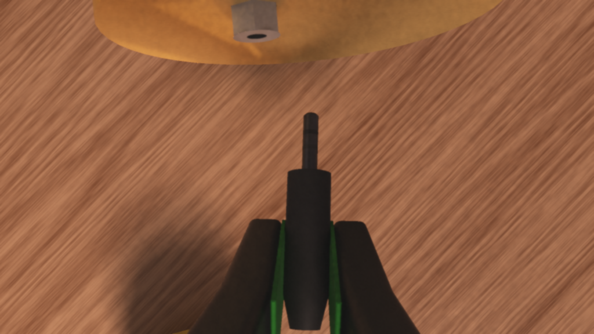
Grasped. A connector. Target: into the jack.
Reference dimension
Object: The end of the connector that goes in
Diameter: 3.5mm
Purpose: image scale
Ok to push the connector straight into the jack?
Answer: Not yet. Tilt the connector's rear end 7° right and 14° away from the camera, pivoting on its tip. Shift the connector 10 mm left and 16 mm toward the camera. Then slide it straight in.
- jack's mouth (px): [256, 36]
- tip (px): [311, 114]
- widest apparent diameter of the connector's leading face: 11 px
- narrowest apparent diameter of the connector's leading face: 4 px
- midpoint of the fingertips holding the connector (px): [307, 252]
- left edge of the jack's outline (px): [246, 37]
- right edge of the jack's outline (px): [266, 35]
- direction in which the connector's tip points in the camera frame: [0.03, -0.97, 0.23]
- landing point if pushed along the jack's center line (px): [305, 50]
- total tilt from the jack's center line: 16°
